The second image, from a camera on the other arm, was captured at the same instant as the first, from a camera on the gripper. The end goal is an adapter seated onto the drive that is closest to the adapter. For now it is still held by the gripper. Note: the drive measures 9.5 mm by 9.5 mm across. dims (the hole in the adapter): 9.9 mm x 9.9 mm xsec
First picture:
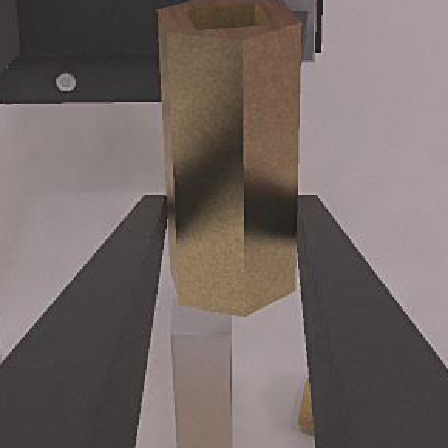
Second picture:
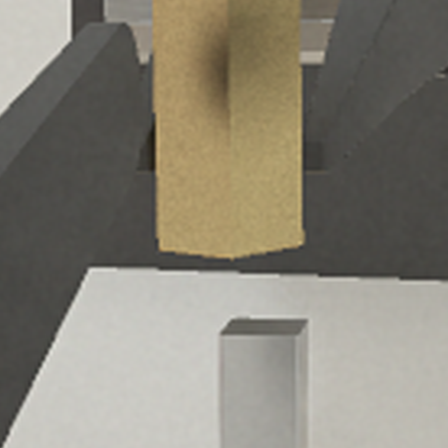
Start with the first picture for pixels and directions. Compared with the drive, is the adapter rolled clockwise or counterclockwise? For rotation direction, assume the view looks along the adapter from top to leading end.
counterclockwise

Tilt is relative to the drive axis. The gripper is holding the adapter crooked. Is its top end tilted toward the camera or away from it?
away

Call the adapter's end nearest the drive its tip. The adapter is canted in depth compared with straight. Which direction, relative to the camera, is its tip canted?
Toward the camera

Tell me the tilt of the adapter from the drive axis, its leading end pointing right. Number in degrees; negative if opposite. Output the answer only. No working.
0

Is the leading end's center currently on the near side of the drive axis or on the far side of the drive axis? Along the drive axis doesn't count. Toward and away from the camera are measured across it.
near side

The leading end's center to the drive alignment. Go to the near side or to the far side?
far side
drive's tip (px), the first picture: [201, 314]
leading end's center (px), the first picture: [231, 281]
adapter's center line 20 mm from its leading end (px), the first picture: [229, 159]
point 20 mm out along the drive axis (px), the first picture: [198, 212]
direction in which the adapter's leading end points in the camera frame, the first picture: [0.02, 0.88, 0.47]
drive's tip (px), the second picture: [264, 326]
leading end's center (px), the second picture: [230, 237]
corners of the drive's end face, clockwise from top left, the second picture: [232, 318], [308, 319], [299, 335], [218, 334]
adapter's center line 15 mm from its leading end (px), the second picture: [228, 118]
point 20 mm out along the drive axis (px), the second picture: [264, 160]
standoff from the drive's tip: 10.2 mm
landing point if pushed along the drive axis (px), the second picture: [230, 319]
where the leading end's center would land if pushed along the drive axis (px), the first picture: [231, 331]
